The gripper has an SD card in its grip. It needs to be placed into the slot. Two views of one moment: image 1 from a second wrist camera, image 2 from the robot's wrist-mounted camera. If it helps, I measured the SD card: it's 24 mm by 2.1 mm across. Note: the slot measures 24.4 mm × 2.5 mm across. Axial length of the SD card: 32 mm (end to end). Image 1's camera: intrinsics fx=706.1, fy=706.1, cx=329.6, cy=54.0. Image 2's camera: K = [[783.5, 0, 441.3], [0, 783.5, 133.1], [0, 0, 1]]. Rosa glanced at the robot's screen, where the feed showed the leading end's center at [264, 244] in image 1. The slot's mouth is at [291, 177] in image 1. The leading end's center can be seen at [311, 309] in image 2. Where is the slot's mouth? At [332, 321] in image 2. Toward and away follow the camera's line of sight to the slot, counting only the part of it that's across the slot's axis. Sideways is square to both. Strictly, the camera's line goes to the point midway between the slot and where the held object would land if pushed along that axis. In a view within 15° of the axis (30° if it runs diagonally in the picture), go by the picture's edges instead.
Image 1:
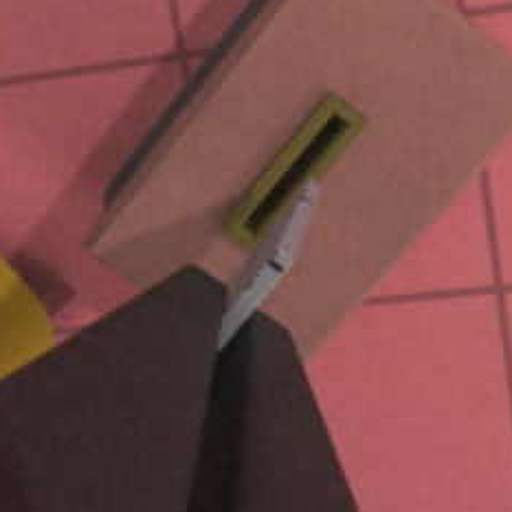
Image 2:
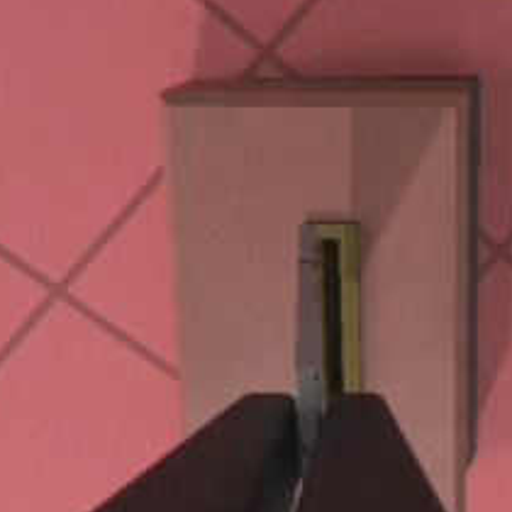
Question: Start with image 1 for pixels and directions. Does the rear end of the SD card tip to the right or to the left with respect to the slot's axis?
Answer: left

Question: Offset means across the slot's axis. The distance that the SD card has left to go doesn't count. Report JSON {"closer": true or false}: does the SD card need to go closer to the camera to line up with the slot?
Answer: {"closer": true}

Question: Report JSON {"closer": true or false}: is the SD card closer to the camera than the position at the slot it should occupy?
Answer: {"closer": false}

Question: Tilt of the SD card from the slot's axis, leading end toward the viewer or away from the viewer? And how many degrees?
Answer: away, 10°
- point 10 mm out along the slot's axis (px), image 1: [288, 205]
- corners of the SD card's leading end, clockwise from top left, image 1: [310, 177], [321, 186], [220, 311], [209, 302]
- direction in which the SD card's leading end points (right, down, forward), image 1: [0.07, -0.04, 1.00]
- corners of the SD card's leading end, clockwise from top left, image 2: [299, 224], [316, 223], [323, 388], [307, 389]
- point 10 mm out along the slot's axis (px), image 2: [320, 353]
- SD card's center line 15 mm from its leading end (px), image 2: [311, 376]
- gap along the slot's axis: 11 mm
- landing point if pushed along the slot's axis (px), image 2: [325, 277]
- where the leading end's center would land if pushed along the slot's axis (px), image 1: [270, 210]

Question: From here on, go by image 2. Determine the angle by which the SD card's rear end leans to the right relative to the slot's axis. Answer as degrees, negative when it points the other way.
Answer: 12

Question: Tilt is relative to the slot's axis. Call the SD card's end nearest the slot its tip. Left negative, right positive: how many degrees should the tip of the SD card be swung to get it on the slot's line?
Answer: 12°
